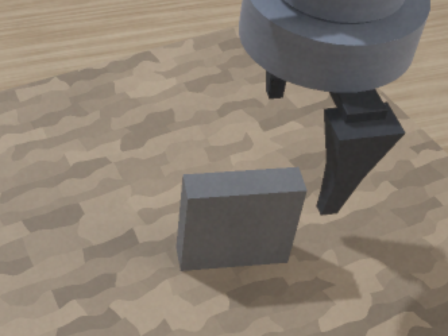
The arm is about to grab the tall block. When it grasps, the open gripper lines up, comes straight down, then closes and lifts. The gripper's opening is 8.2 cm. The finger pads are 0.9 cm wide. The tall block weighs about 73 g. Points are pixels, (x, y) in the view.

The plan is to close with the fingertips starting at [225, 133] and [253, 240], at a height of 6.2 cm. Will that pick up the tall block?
Yes.
